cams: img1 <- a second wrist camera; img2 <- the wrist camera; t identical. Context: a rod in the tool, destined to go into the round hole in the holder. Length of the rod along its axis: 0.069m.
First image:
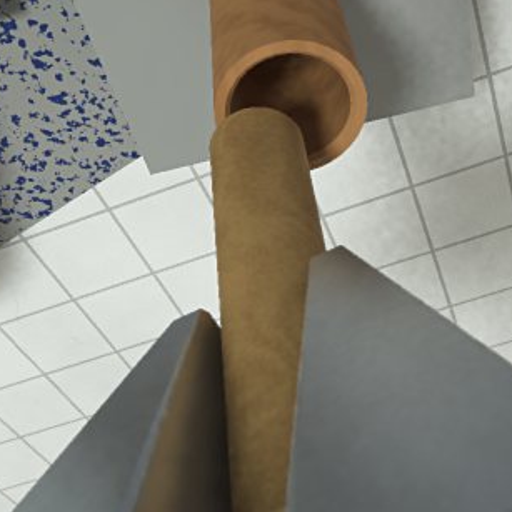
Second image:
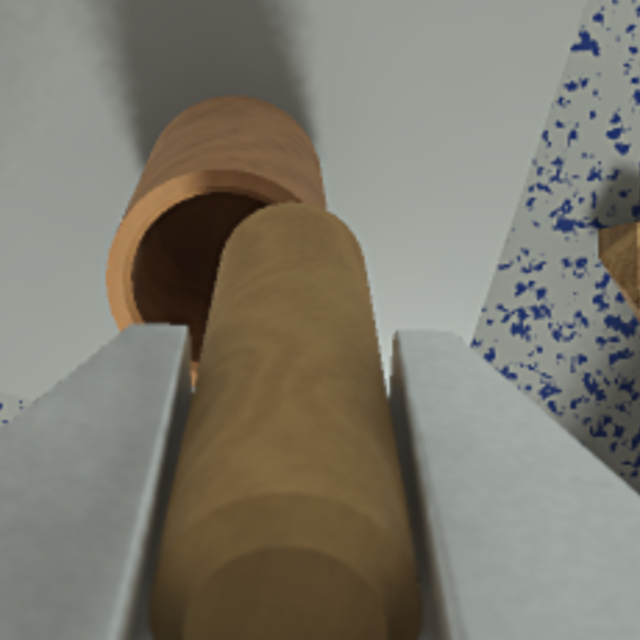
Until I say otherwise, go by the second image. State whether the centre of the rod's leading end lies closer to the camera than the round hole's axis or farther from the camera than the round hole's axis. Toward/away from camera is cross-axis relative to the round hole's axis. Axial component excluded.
closer

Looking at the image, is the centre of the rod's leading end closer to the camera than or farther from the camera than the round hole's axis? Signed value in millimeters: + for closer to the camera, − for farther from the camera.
+2

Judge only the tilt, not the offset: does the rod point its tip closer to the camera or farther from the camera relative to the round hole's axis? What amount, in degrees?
0 degrees

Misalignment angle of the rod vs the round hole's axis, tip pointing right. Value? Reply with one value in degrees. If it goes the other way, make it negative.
+1

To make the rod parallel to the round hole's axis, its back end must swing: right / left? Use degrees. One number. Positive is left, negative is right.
-1

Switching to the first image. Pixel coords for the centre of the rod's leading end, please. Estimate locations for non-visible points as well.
(255, 140)

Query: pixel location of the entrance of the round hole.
(291, 111)

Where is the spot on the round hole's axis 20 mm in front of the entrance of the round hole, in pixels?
(304, 194)

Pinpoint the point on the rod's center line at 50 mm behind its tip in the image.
(290, 399)

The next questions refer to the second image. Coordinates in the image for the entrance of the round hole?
(222, 283)

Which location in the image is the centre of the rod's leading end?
(293, 268)

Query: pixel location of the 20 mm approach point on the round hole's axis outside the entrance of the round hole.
(213, 350)

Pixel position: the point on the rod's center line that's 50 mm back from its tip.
(288, 479)

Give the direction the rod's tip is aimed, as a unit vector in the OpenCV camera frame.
[-0.01, -0.33, 0.94]

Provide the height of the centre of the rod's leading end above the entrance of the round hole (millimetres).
0 mm

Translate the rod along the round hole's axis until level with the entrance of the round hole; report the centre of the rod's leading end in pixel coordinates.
(292, 267)

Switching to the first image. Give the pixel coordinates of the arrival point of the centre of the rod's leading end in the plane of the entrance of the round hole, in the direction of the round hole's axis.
(255, 140)
